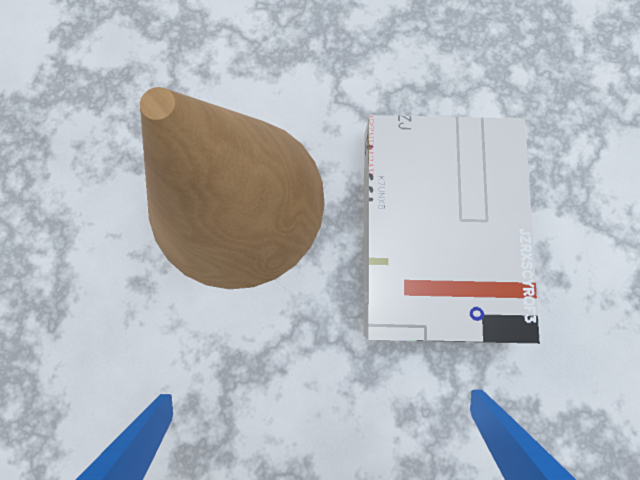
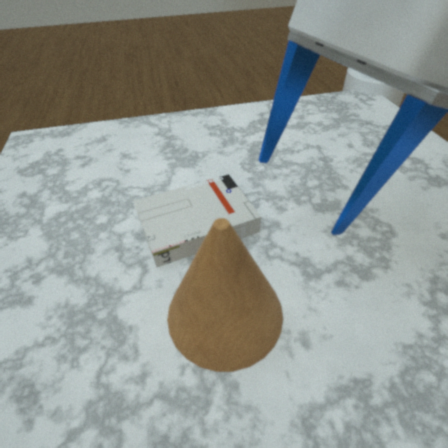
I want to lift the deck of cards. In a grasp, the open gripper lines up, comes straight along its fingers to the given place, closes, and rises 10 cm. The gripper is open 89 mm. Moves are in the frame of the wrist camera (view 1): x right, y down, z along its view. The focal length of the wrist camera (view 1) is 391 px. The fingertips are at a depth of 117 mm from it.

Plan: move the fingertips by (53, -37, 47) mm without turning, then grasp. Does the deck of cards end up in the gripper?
Yes.

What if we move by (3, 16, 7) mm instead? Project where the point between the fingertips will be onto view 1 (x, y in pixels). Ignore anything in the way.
(331, 442)

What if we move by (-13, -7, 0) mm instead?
(277, 377)
